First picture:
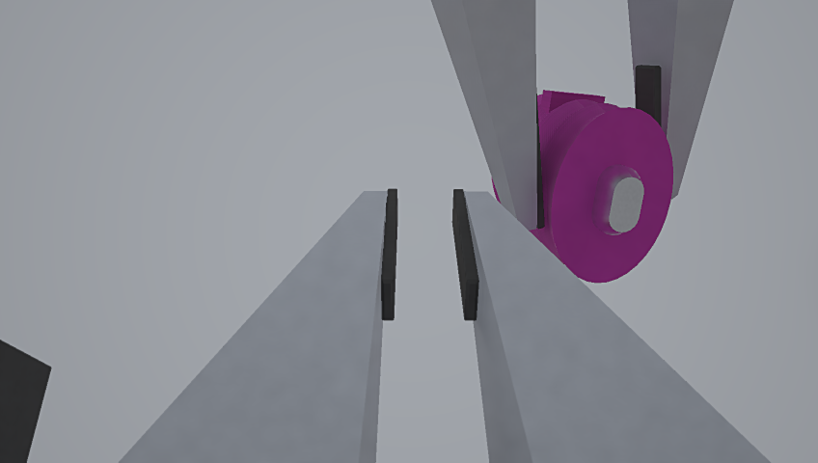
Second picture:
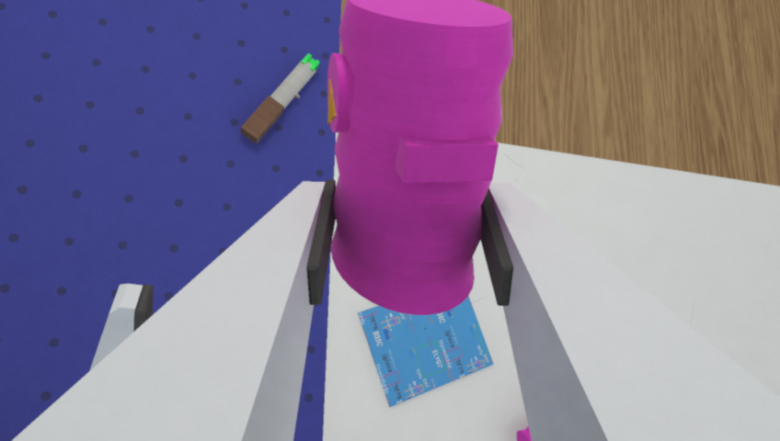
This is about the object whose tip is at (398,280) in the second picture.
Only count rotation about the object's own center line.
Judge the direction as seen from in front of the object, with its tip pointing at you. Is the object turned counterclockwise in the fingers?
no
